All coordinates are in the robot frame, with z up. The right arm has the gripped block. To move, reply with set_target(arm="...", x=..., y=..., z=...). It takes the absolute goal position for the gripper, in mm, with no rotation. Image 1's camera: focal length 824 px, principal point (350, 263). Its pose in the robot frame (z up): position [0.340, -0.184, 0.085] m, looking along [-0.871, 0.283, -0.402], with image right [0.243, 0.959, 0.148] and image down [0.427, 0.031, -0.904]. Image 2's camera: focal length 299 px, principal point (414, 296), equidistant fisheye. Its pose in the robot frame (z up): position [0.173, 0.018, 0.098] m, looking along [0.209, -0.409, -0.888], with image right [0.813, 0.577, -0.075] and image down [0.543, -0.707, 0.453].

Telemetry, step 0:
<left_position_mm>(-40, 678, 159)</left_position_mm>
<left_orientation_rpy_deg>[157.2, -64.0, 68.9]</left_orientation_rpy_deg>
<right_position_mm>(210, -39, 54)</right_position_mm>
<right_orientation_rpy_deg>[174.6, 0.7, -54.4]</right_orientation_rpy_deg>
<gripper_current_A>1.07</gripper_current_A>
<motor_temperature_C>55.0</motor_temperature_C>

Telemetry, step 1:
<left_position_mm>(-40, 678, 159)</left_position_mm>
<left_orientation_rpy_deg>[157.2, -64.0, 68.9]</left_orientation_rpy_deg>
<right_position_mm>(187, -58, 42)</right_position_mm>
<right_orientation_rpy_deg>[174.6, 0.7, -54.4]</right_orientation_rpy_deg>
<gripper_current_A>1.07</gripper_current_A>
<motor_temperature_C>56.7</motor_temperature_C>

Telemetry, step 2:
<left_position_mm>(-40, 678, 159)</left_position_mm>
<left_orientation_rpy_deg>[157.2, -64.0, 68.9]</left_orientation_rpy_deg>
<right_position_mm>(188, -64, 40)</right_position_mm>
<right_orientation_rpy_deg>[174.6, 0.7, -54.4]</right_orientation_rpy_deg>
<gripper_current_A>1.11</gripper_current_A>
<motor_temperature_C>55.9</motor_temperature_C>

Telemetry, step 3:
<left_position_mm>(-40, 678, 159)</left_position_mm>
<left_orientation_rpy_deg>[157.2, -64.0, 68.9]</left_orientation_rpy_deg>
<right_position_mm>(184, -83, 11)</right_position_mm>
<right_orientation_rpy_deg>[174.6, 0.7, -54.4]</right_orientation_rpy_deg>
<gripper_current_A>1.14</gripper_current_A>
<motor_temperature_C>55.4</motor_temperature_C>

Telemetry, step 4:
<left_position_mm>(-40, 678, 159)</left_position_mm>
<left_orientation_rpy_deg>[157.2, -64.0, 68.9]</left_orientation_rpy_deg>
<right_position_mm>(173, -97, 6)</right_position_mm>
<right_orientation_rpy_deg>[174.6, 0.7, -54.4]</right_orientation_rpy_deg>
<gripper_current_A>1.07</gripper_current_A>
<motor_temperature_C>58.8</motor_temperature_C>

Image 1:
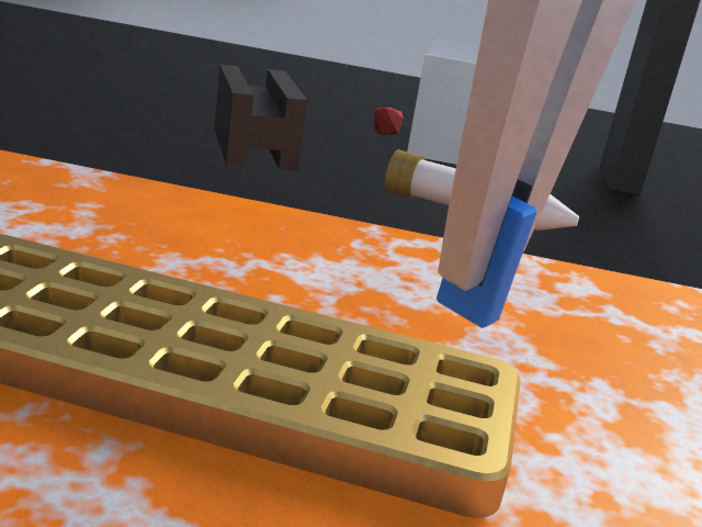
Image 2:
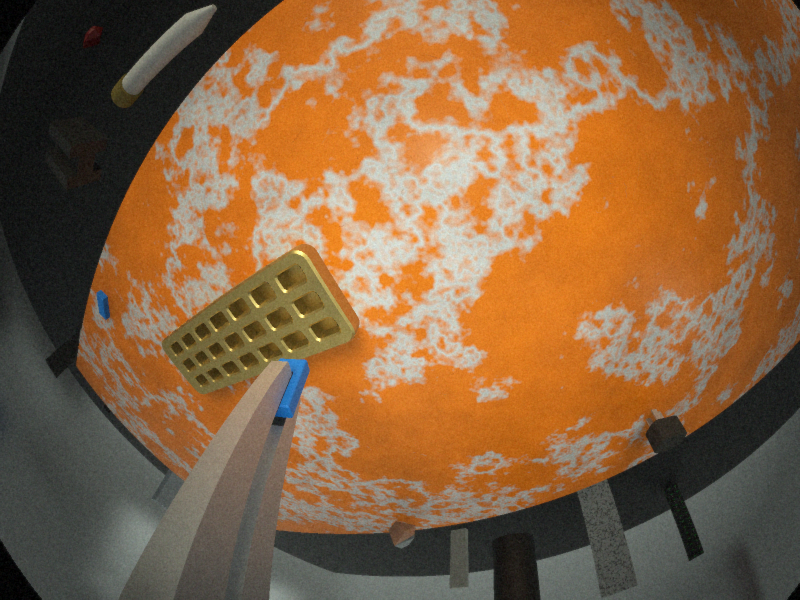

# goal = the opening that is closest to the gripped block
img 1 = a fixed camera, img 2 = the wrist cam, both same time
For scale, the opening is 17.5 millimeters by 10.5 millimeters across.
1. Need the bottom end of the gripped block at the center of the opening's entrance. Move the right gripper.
set_target(arm="right", x=177, y=-96, z=-29)

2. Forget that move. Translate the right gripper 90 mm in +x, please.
set_target(arm="right", x=263, y=-97, z=6)

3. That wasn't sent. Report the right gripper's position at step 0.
(210, -39, 54)
